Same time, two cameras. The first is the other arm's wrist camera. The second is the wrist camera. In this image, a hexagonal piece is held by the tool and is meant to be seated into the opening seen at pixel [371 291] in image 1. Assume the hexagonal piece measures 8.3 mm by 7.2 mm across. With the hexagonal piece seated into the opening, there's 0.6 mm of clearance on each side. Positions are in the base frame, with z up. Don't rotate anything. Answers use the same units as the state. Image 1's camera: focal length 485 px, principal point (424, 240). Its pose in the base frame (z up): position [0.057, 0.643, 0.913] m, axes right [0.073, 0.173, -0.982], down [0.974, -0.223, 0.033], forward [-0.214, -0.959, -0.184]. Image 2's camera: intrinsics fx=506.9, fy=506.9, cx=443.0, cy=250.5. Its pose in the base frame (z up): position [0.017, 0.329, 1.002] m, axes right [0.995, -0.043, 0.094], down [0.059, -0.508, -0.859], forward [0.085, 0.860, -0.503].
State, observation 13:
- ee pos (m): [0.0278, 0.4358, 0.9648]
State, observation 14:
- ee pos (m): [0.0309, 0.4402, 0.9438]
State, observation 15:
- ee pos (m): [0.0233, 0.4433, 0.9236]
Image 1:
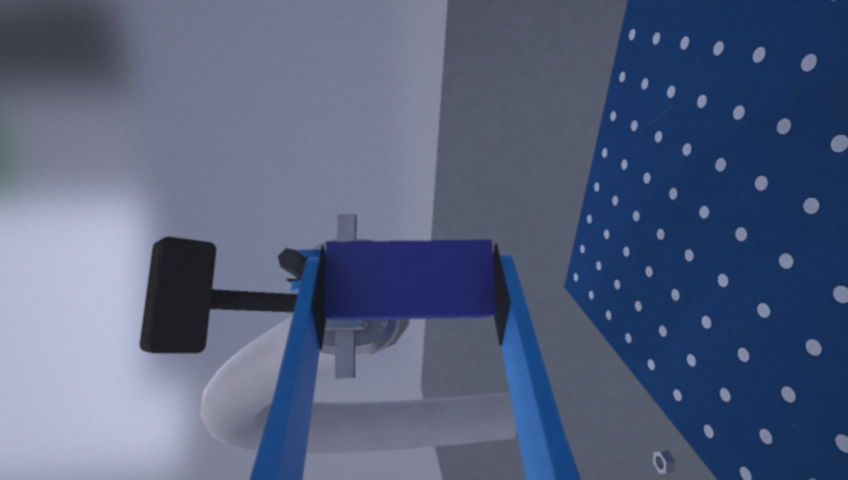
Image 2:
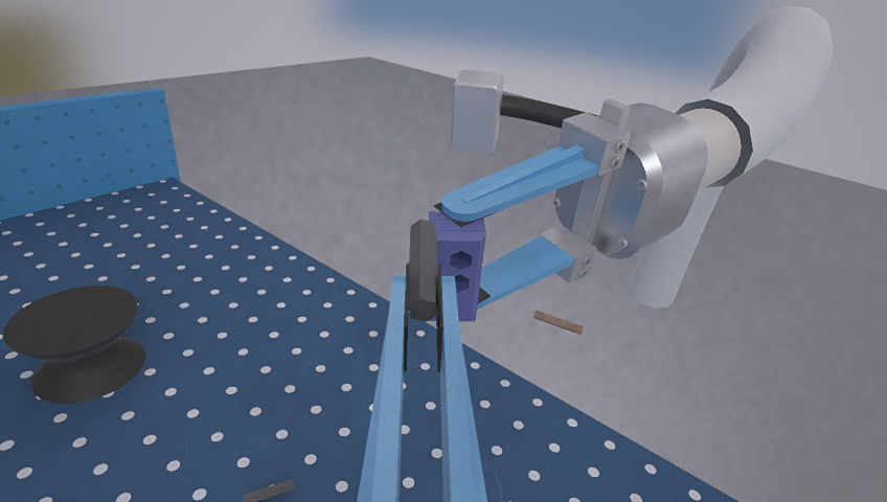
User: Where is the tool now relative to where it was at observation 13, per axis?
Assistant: [-0.0045, 0.0075, -0.0412]
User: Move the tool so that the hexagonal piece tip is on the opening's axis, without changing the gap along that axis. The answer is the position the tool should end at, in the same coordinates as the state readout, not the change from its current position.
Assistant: [0.0399, 0.4473, 0.8936]
